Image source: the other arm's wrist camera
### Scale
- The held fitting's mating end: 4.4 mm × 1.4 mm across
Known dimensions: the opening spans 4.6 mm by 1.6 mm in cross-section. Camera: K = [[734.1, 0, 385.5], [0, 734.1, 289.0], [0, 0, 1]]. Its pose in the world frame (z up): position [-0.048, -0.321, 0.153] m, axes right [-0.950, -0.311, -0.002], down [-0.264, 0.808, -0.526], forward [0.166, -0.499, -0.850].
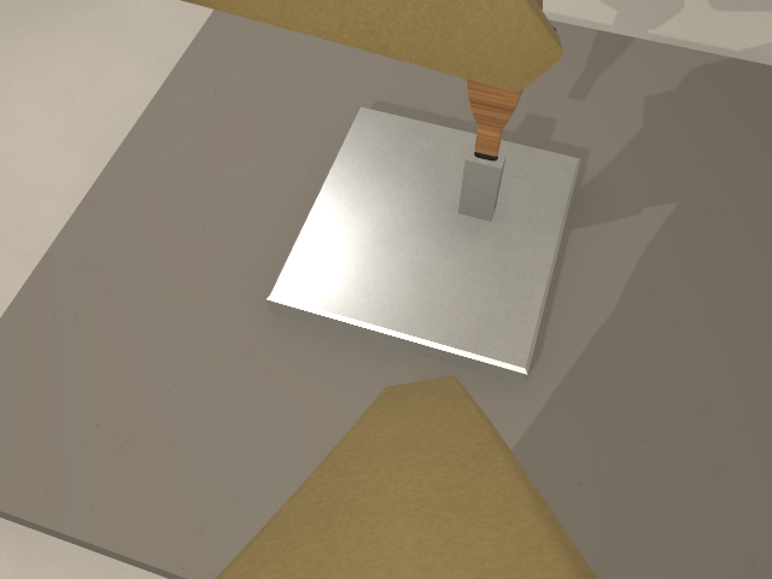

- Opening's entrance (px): (486, 155)
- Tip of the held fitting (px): (486, 151)
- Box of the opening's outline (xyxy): [475, 151, 497, 160]
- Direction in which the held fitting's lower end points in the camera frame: [0.00, 0.52, 0.85]
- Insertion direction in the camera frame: [0.00, 0.53, 0.85]
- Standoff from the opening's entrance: 16.1 mm
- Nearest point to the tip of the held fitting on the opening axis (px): (495, 98)
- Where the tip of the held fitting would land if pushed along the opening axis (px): (477, 207)
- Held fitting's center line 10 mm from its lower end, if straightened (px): (493, 110)

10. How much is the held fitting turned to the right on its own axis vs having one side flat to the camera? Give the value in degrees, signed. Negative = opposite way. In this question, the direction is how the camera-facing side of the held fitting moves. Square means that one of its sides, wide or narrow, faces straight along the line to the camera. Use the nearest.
-7

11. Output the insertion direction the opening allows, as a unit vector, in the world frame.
[0.00, 0.00, -1.00]

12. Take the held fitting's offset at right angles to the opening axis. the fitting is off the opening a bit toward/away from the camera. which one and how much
toward, 13.8 mm

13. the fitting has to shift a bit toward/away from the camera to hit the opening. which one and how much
away, 13.8 mm

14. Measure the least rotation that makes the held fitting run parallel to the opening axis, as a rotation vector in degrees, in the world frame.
[0, 0, 0]

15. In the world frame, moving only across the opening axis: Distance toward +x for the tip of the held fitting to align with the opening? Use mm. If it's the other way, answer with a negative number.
1.6
